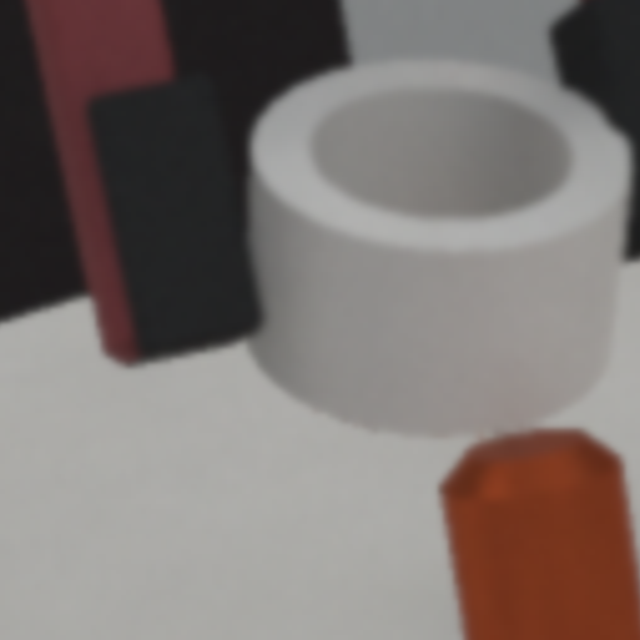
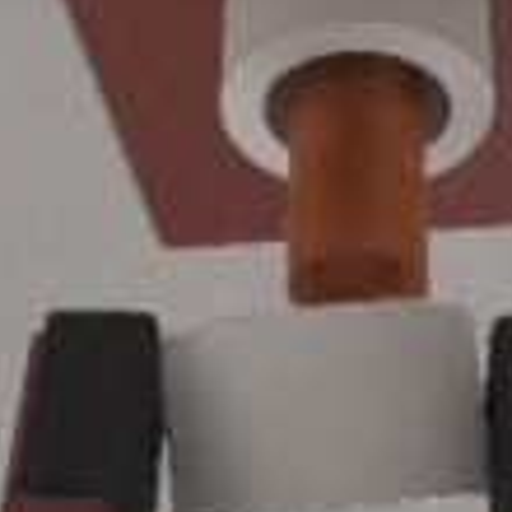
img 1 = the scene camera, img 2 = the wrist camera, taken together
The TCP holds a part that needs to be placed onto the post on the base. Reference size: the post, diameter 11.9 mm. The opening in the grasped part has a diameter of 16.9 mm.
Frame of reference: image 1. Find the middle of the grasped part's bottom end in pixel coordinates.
(427, 337)
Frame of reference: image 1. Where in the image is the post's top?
(525, 443)
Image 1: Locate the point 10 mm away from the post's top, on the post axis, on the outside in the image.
(501, 293)
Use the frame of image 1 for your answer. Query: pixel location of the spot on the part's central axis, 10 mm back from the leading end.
(437, 206)
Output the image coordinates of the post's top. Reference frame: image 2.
(357, 311)
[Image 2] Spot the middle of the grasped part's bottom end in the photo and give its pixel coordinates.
(314, 326)
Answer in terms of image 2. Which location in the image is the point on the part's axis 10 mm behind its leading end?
(328, 457)
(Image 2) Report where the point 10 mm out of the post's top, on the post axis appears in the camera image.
(357, 418)
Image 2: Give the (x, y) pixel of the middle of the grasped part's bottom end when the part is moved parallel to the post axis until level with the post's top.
(315, 255)
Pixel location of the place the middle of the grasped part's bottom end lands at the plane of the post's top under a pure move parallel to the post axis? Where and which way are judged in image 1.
(442, 432)
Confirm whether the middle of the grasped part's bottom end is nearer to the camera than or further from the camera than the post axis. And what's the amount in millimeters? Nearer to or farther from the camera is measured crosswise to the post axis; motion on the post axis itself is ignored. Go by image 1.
7.4 mm further
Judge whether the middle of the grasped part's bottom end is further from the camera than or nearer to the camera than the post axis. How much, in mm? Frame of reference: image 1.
7.4 mm further
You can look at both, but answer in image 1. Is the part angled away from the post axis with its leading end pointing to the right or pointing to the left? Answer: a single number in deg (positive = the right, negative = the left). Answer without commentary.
-12
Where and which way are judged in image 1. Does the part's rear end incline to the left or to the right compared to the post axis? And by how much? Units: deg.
12° right
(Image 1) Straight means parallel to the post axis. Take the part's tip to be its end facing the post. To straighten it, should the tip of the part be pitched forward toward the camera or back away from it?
The tip should be pitched forward toward the camera.
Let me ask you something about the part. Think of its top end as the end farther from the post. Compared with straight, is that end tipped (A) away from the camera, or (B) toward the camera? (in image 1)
B
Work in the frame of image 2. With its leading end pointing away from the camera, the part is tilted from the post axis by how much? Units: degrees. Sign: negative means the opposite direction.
-24
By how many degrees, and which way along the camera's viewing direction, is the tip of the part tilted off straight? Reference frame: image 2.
24° toward the camera
